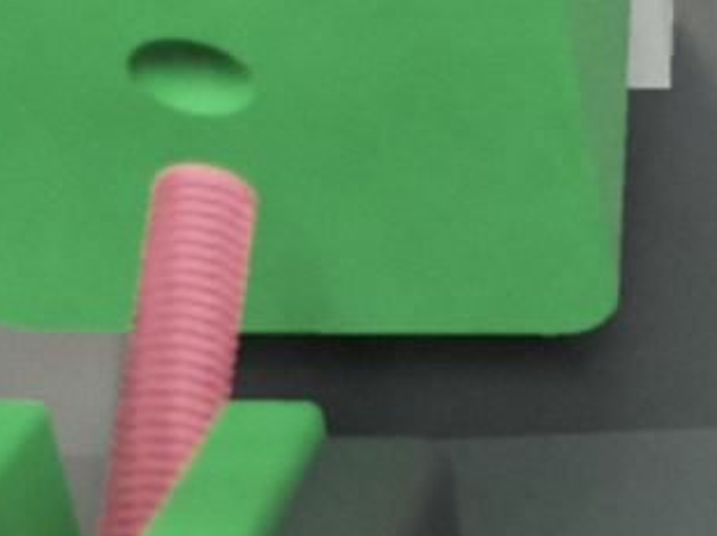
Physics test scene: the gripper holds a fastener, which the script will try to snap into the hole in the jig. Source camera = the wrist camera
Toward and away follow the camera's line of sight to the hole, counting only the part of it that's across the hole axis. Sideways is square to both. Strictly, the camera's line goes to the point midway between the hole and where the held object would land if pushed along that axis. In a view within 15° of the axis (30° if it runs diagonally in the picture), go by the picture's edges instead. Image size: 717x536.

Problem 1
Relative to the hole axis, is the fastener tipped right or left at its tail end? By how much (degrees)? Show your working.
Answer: Leading end at (205, 191)
20 mm back along its center line: (159, 498)
If it were straight, that would be at (159, 498)
The difference has a component of 0.0 px left
At about 19.08 px/mm, that's 0.0 / 19.08 = 0.0 mm
Its tail end leans asin(0.0 / 20) = 0° that way
So: 0 deg
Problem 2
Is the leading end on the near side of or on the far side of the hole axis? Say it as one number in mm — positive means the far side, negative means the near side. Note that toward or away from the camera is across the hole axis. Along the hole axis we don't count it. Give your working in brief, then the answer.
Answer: Leading end at (205, 191), hole at (192, 77)
Gap along the axis ≈ 6.5 mm
Pushed straight in, it lands at (219, 100)
Its miss has a component of 17.1 px to the far side
Scale that way ≈ 9.31 px/mm
Offset = 17.1 / 9.31 = 1.8 mm
So: 1.8
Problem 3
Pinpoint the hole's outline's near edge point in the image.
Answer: (197, 41)
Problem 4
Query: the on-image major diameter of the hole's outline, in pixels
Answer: 133 px
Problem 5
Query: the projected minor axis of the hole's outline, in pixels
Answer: 70 px
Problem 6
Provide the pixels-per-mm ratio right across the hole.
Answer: 17.9
